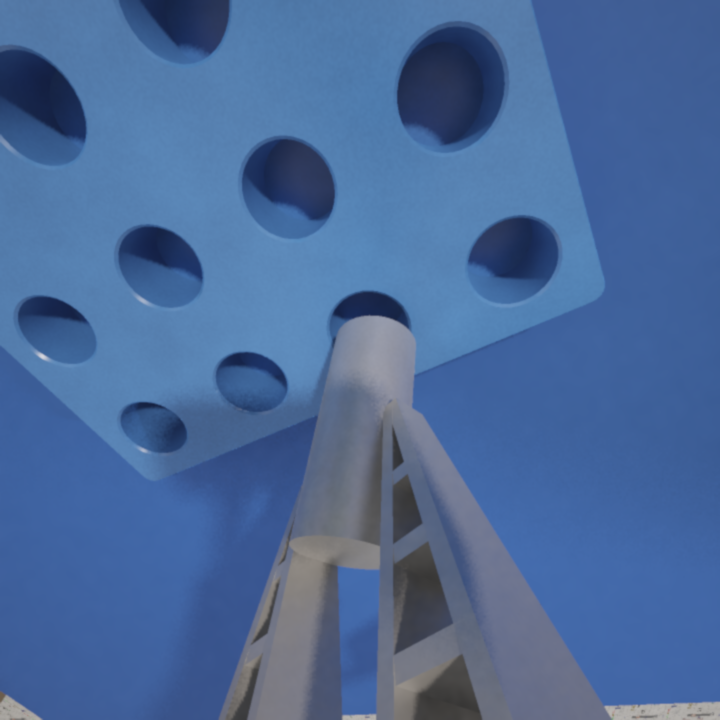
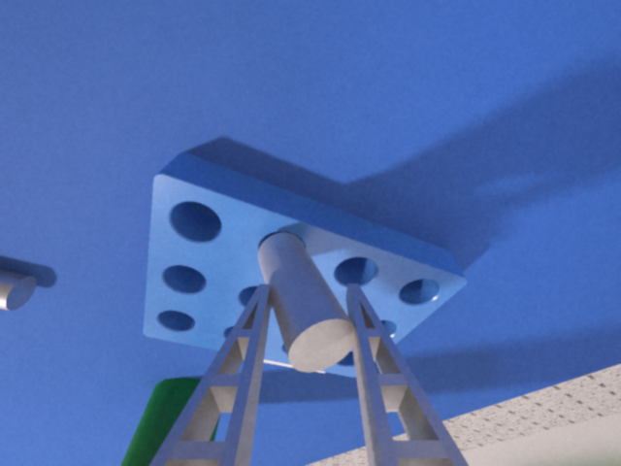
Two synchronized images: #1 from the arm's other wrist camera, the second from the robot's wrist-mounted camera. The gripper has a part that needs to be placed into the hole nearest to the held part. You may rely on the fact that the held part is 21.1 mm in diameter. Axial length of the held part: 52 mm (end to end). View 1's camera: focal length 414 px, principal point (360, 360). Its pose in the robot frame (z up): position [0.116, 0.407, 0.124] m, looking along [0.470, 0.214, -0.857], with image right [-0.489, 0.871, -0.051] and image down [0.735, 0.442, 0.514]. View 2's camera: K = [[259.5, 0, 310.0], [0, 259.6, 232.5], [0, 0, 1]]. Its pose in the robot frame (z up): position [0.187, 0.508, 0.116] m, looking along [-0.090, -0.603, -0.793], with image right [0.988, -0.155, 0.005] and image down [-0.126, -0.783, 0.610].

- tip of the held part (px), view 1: (375, 344)
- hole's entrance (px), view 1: (368, 330)
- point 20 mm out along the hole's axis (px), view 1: (366, 369)
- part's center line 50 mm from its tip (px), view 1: (346, 542)
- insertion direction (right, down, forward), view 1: [0.05, -0.51, 0.86]
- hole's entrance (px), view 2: (282, 250)
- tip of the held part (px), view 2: (281, 253)
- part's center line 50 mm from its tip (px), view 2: (321, 341)
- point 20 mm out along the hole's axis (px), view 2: (278, 282)
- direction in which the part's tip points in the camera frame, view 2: [-0.33, -0.45, 0.83]
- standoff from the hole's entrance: 5 mm
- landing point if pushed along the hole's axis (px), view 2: (282, 246)
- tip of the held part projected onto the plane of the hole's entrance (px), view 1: (376, 335)
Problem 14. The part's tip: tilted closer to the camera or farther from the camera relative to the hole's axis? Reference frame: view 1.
closer
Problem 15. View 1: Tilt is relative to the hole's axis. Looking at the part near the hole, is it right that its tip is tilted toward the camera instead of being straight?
Yes
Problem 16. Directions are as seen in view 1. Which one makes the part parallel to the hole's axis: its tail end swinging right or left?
right
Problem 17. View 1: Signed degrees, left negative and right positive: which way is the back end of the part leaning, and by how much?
-4°
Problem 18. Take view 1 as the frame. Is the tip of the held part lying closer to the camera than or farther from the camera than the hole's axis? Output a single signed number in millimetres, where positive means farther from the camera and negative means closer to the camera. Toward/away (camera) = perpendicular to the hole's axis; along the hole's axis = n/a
2
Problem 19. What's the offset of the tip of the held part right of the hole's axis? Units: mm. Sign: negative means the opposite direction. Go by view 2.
0
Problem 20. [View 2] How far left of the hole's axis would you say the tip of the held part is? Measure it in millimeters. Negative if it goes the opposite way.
0
